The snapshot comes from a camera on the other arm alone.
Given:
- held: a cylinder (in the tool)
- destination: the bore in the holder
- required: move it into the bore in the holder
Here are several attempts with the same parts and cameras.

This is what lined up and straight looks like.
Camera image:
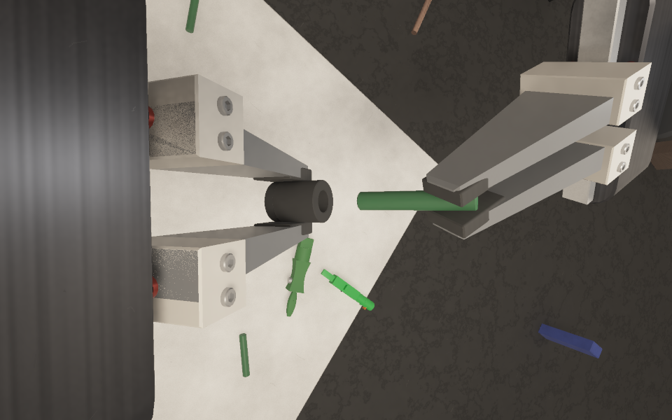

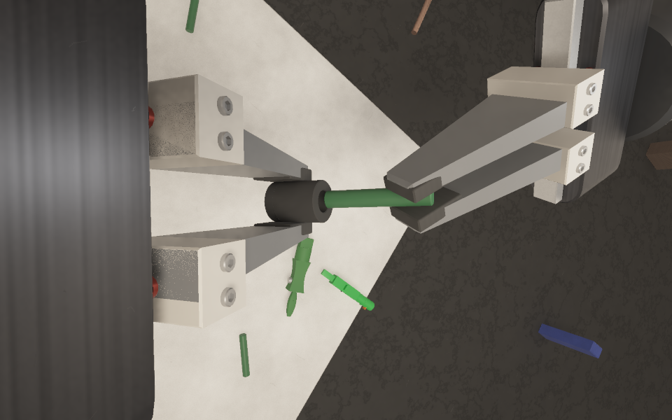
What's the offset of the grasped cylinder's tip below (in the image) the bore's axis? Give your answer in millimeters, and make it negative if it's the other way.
-0.8
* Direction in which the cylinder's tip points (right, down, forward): [-0.91, 0.02, 0.41]

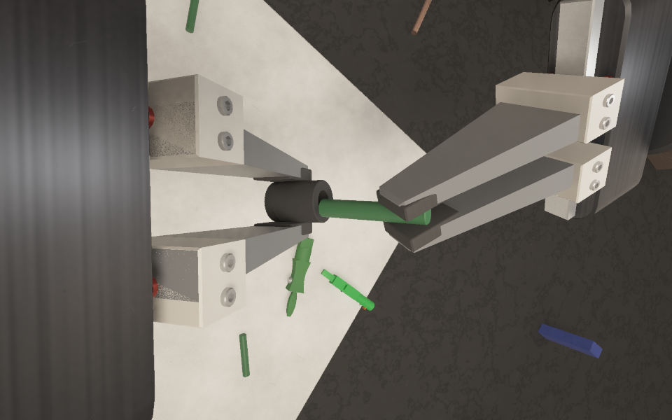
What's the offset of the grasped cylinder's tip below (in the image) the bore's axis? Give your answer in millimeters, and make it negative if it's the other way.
2.7
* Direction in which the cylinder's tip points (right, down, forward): [-0.86, -0.06, 0.51]

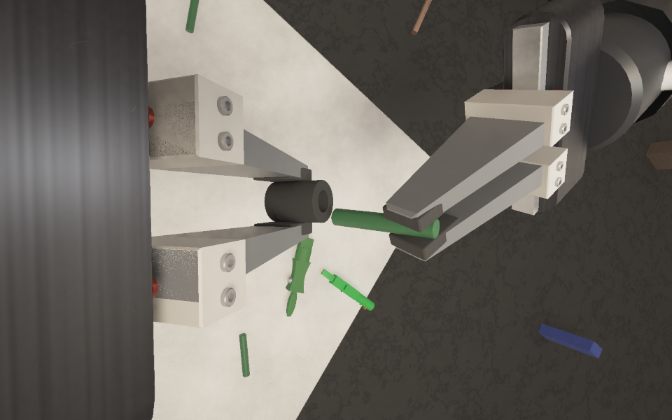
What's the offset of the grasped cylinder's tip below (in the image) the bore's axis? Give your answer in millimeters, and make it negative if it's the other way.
6.5
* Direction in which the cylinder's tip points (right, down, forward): [-0.84, -0.09, 0.53]

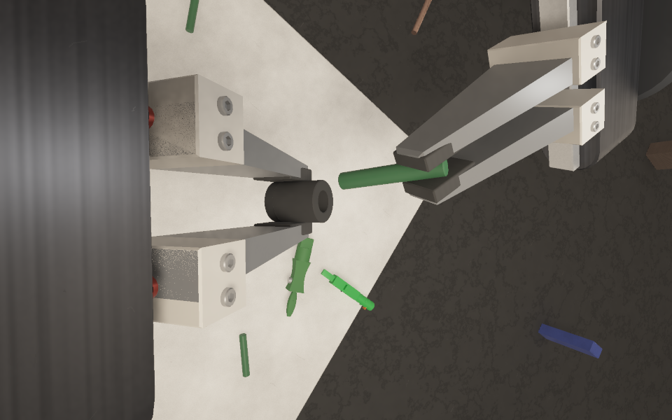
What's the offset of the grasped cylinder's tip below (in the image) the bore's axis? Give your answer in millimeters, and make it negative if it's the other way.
-8.3
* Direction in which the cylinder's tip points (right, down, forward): [-0.86, 0.08, 0.50]

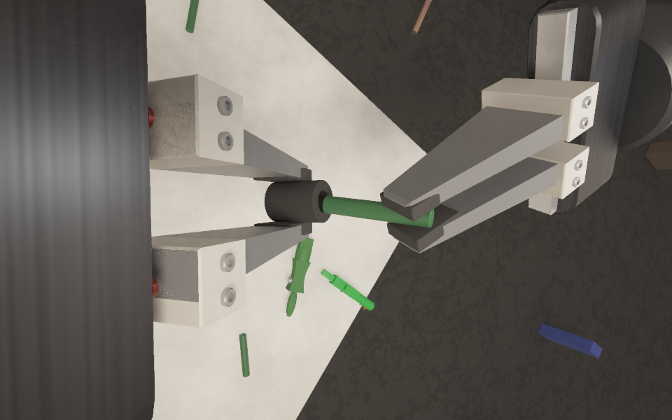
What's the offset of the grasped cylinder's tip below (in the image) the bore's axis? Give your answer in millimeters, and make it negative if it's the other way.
1.2
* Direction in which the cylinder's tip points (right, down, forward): [-0.90, -0.12, 0.43]

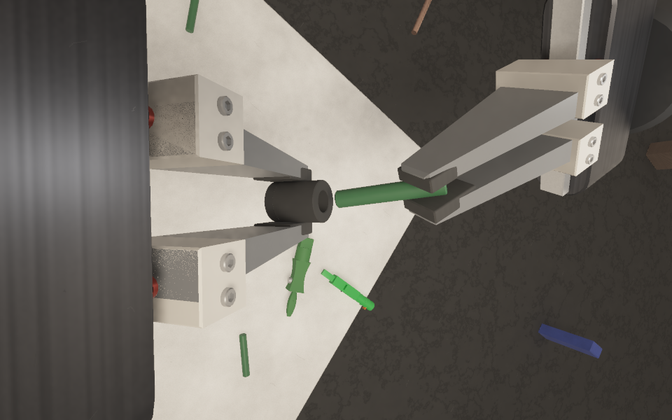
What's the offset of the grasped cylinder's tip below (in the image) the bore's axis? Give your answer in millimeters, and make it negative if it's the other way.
-0.8
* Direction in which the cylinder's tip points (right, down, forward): [-0.93, 0.12, 0.35]

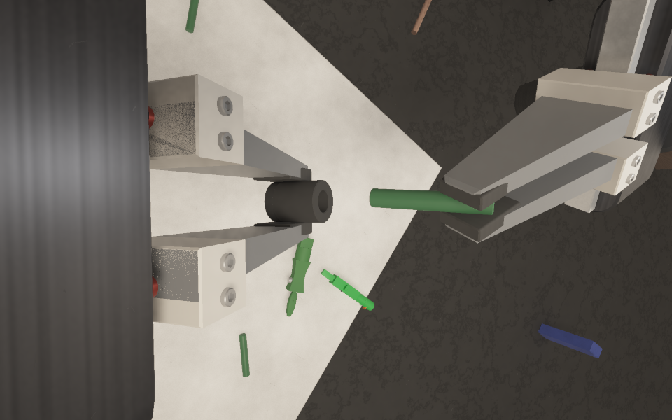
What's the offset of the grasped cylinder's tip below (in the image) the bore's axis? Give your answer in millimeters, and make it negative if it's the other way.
-1.3
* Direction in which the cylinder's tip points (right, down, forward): [-0.91, -0.07, 0.40]
